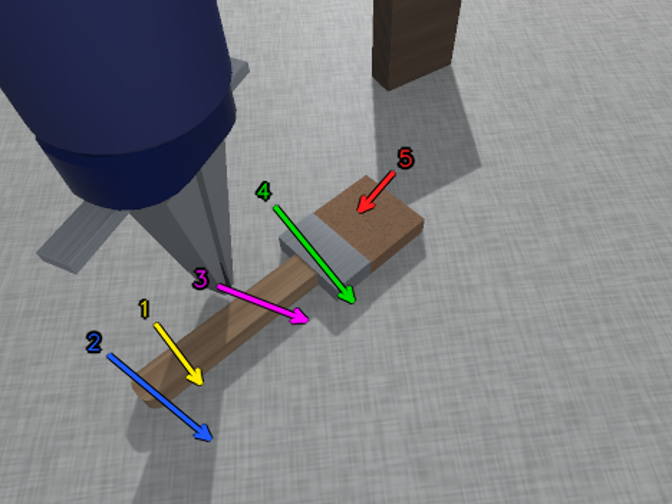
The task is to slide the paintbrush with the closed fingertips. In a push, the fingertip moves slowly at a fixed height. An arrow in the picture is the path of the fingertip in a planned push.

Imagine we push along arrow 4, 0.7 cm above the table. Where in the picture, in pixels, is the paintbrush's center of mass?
[308, 268]

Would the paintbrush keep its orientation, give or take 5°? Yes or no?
No
